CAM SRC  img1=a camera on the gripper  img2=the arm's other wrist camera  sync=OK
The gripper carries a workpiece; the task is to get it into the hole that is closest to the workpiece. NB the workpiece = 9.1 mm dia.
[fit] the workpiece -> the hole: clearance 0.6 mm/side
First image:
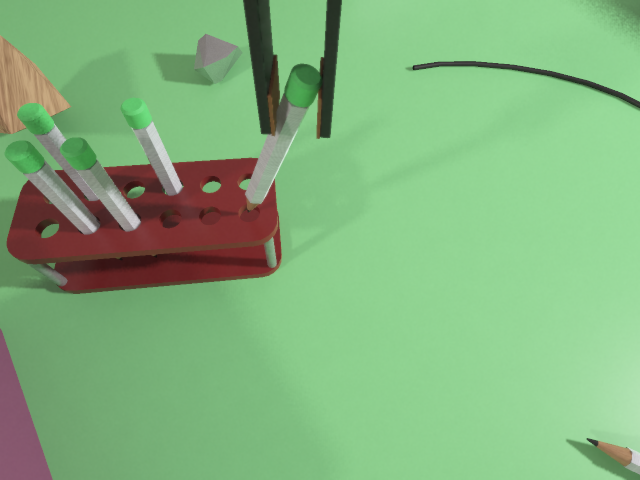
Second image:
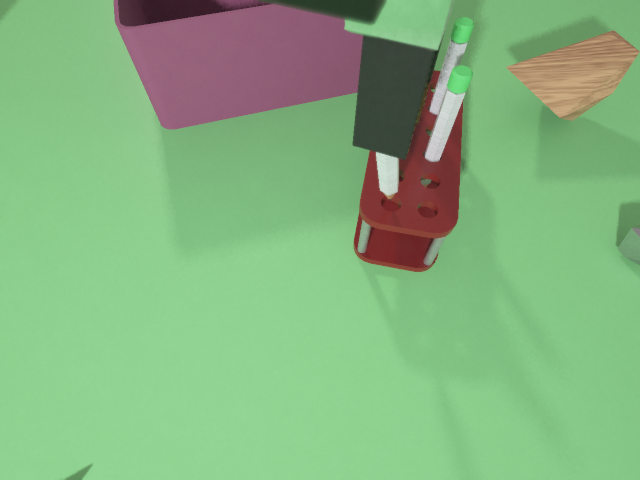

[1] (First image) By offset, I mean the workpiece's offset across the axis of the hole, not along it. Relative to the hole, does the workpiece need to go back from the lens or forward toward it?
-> Back from the lens, 0.9 mm.

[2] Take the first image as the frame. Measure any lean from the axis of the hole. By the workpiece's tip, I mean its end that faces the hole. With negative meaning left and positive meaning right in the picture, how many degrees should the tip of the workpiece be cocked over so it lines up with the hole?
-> 15°

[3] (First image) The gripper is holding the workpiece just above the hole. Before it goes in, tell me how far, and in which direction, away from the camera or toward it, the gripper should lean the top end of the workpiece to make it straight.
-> 11 degrees, away from the camera
